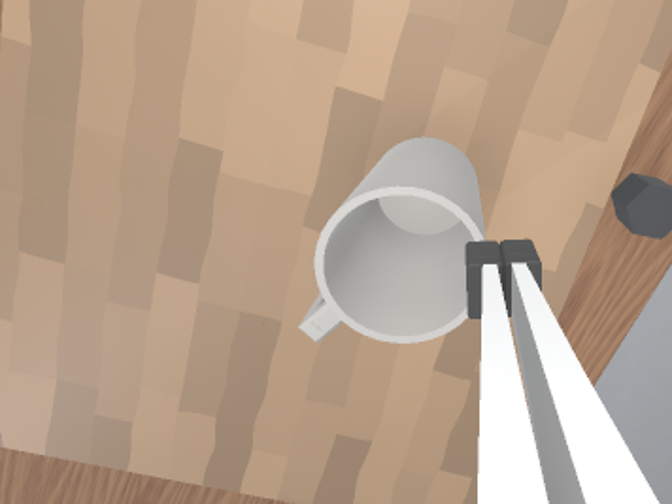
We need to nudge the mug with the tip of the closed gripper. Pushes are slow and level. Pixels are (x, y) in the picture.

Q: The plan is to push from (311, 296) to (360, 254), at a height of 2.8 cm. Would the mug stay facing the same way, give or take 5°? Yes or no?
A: Yes
